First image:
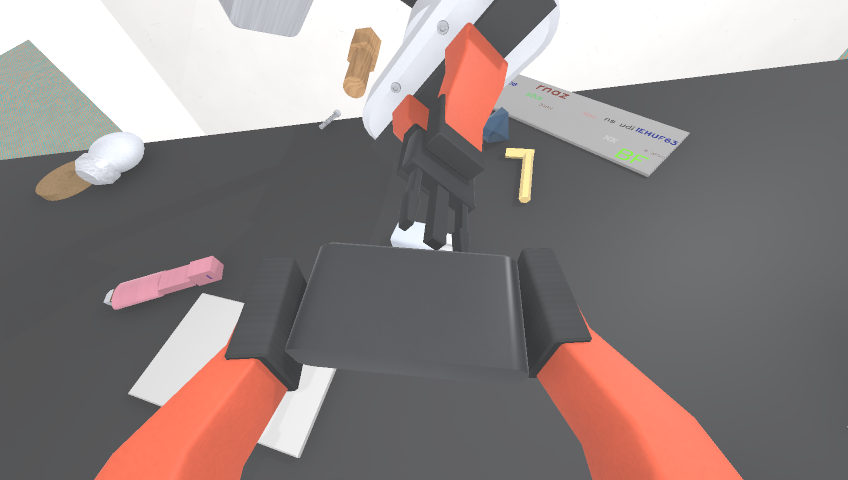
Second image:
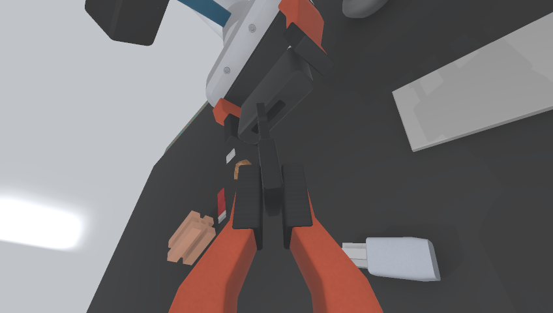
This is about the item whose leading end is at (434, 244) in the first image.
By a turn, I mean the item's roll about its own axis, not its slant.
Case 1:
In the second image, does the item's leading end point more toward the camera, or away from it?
Away
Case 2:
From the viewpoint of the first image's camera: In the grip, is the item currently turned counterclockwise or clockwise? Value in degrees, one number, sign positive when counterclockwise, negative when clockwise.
0
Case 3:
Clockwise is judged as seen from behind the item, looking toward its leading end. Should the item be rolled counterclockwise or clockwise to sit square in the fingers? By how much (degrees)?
0°
